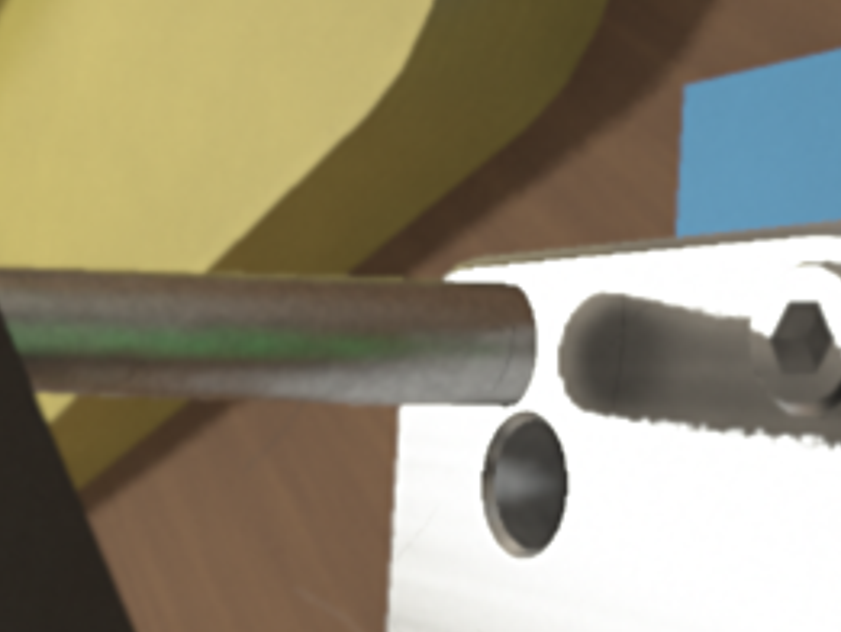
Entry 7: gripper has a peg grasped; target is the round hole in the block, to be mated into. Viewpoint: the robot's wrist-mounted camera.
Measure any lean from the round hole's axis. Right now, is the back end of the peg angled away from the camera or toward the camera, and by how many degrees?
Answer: Away from the camera, 6 degrees

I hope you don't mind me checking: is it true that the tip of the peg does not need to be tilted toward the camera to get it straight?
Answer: Yes

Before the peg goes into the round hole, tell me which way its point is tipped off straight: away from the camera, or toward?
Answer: Toward

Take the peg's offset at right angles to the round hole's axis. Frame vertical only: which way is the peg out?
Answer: Toward the top

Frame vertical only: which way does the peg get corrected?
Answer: Toward the bottom

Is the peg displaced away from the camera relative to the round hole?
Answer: No

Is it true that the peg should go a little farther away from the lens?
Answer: Yes

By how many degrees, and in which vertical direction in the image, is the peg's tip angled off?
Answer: 3° up

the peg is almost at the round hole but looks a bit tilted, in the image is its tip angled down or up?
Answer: its tip is angled up.
